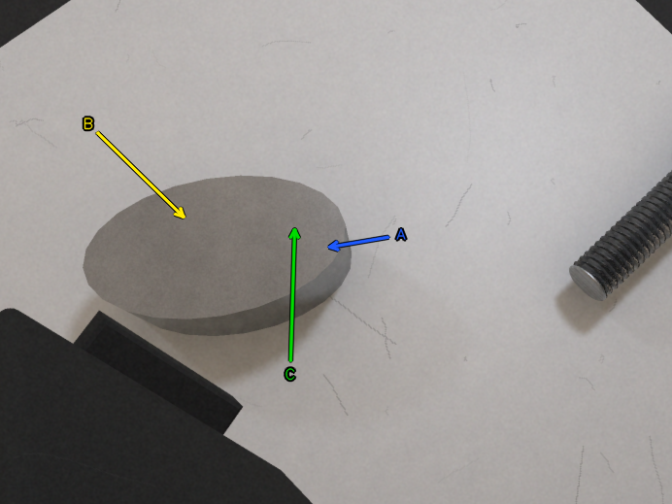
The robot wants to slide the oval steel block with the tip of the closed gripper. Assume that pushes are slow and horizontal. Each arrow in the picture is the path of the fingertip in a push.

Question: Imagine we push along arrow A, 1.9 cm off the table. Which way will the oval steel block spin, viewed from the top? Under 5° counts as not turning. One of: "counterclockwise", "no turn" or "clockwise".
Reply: no turn
